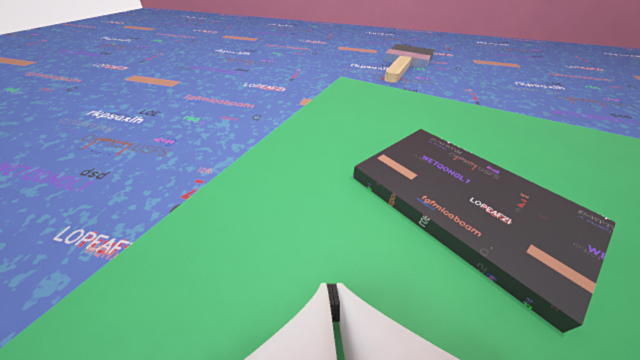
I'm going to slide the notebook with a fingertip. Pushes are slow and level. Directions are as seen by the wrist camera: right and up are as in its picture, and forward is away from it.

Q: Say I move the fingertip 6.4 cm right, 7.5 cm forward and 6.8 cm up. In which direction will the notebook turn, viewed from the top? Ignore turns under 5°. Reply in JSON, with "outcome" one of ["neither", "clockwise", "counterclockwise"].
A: {"outcome": "clockwise"}

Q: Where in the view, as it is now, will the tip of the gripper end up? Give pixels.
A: (407, 162)

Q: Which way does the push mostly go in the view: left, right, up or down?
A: up
